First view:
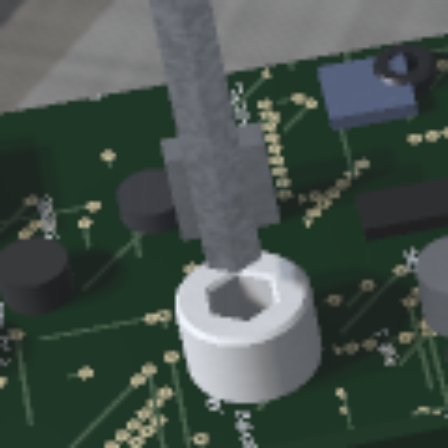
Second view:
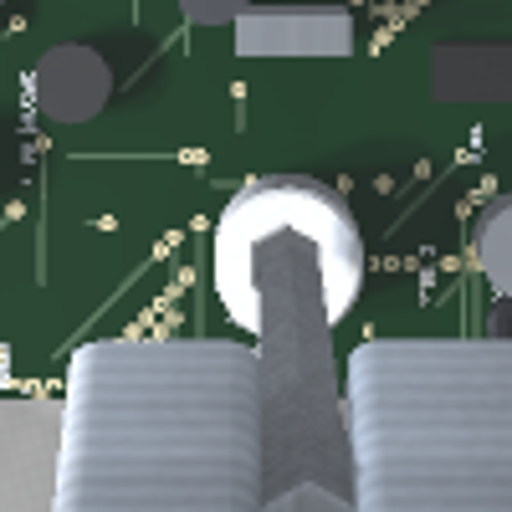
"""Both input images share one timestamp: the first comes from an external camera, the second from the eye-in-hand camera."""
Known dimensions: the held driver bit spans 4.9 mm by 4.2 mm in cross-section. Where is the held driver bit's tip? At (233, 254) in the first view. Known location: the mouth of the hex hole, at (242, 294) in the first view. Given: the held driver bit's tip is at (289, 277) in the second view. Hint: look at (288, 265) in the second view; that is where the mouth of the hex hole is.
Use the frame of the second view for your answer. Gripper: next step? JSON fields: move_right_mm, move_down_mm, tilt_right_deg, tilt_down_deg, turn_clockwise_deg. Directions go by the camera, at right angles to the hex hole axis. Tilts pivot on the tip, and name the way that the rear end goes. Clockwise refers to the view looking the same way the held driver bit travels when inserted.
{"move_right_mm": 0.0, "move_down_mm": 0.0, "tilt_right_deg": 0, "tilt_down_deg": 0, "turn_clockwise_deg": 0}
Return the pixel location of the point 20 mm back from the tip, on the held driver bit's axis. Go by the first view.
(192, 60)
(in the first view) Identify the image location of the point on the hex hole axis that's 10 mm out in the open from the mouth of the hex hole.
(222, 201)
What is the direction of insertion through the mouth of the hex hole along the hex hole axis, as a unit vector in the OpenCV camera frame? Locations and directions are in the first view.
[-0.03, 0.67, 0.74]
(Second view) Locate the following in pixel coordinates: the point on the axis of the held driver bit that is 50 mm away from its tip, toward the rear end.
(304, 481)
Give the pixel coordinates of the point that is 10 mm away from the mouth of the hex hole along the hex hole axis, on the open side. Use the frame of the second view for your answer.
(290, 294)
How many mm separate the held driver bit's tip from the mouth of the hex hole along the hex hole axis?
4.3 mm
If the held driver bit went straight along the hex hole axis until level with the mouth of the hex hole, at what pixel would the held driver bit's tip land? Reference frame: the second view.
(288, 265)
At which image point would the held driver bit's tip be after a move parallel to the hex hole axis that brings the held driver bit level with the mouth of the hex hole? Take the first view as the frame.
(241, 294)
